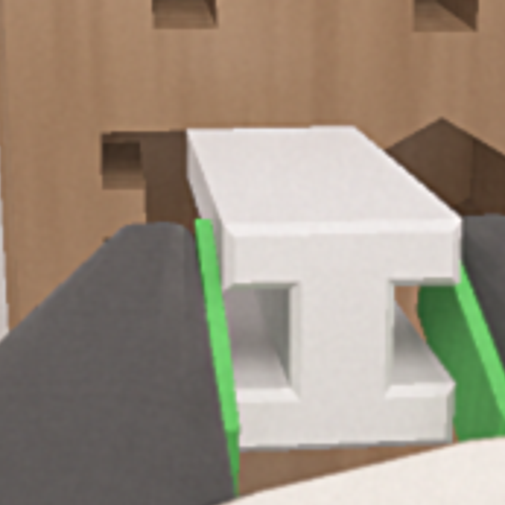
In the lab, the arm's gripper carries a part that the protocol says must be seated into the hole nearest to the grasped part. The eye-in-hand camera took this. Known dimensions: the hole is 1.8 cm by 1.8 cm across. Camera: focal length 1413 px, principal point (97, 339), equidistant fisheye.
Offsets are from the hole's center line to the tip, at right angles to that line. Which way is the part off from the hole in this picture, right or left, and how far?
Right, 8.3 mm

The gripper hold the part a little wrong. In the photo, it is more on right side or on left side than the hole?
Right side

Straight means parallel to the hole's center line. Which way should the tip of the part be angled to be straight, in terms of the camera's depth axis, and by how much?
Toward the camera, 6°

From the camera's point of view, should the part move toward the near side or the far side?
Toward the far side.

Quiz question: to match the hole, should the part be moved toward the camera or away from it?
Away from it
